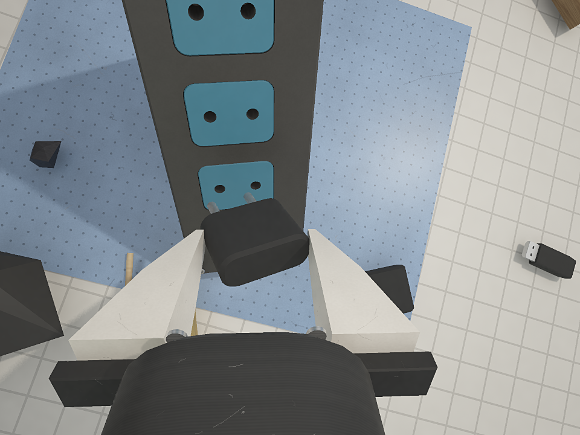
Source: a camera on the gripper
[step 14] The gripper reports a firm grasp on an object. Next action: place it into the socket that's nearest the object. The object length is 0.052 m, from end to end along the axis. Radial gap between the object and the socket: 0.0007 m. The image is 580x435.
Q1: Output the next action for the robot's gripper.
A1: Swing the object's back end 14° left and 10° away from the camera, pivoting on its tip. Move the object 5 mm right and 1 mm away from the camera. Then guide it straight in.

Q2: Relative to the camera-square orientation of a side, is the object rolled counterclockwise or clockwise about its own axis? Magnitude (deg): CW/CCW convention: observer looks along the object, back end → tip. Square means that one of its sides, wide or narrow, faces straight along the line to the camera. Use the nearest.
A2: Clockwise, 20°
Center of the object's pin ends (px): (229, 200)
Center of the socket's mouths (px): (237, 187)
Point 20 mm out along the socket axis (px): (241, 213)
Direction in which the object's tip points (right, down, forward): [-0.43, -0.52, 0.74]
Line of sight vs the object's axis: 35°
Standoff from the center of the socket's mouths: 11 mm
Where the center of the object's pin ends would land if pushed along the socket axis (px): (228, 186)
